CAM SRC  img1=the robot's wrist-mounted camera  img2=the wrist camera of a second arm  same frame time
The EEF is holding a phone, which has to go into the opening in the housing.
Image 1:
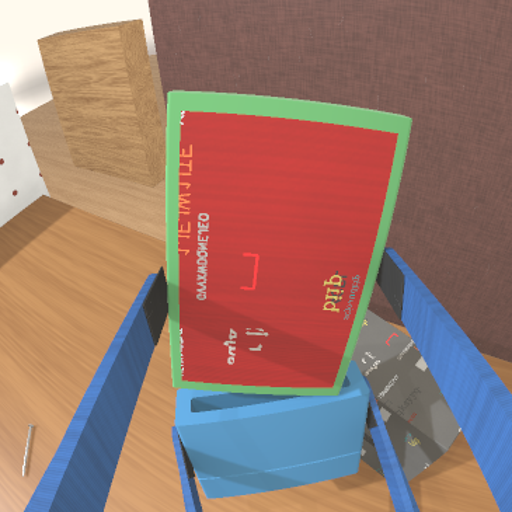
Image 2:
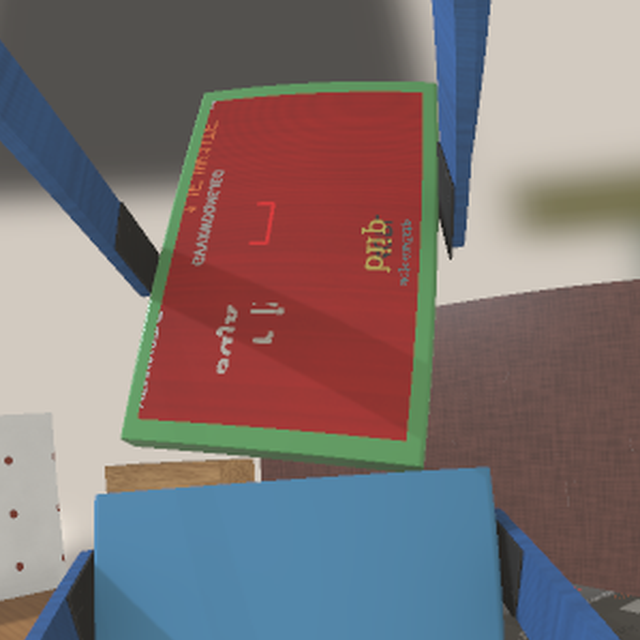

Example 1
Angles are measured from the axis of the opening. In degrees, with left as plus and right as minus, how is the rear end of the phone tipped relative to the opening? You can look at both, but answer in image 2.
-11°
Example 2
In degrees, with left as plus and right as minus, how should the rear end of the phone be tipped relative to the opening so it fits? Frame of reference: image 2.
+11°
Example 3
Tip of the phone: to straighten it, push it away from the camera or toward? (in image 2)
Toward
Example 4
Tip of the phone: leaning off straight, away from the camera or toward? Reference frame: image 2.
Away
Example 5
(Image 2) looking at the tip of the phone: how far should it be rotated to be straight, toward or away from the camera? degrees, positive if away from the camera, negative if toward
-5°
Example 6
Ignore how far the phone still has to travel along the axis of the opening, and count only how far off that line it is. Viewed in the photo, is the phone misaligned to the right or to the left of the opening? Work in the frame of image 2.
Left
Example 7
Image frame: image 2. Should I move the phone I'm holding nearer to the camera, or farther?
I should move it farther.
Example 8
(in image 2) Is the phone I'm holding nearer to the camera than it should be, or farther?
It's nearer than it should be.
